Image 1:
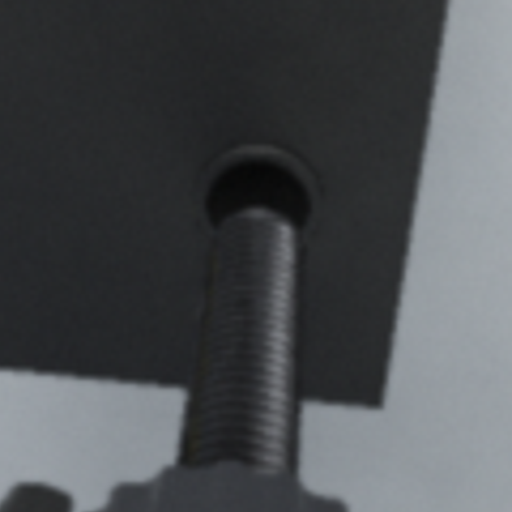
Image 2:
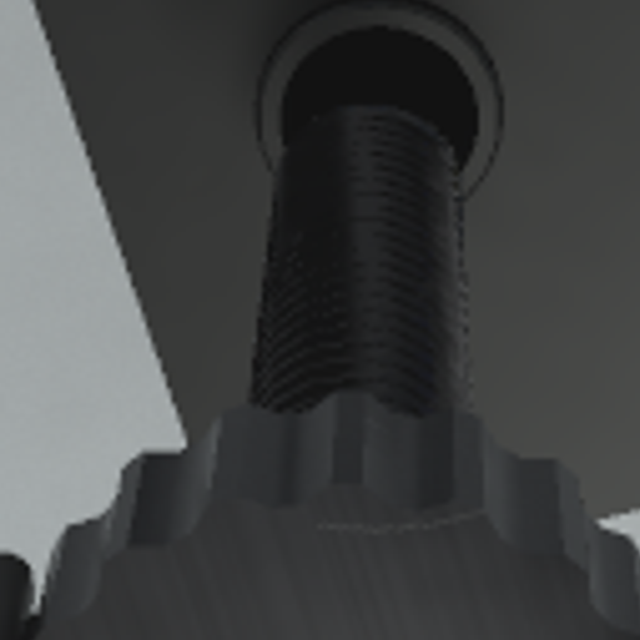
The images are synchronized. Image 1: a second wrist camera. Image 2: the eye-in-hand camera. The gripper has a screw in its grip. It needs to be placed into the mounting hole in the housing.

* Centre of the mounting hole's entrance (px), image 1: (257, 206)
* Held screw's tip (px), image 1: (258, 250)
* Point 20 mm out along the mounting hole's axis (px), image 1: (248, 294)
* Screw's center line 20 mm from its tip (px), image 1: (248, 349)
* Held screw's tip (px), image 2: (368, 187)
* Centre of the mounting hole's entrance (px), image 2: (379, 120)
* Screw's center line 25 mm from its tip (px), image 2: (360, 370)
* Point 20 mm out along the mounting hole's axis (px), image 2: (374, 246)
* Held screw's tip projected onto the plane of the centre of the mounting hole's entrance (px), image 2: (371, 123)
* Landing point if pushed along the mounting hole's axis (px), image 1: (262, 206)
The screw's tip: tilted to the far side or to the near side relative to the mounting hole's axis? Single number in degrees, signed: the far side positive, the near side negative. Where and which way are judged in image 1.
0
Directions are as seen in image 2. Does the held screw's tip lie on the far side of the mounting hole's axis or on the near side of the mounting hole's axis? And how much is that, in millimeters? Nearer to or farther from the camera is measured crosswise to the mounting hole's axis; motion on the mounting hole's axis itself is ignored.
0 mm
